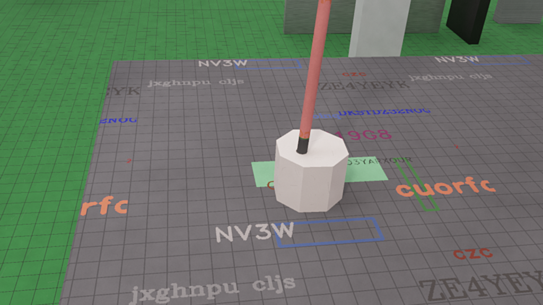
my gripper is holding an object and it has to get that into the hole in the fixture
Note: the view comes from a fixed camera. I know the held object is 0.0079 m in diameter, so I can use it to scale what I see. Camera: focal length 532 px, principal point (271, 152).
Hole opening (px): (301, 151)
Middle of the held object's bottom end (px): (301, 152)
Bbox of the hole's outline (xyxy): [295, 148, 307, 154]
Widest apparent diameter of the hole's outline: 12 px
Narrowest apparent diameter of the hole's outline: 6 px
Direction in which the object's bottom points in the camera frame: [-0.10, 0.84, 0.53]
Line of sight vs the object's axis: 58°

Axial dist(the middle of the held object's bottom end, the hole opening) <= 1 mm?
Yes
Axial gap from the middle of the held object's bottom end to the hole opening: 0.3 mm
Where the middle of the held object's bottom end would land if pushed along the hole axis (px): (301, 152)

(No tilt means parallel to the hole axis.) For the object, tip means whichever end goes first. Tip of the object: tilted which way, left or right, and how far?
3° to the left

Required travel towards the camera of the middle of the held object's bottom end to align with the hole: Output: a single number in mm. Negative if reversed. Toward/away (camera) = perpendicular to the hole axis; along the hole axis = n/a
-2.0
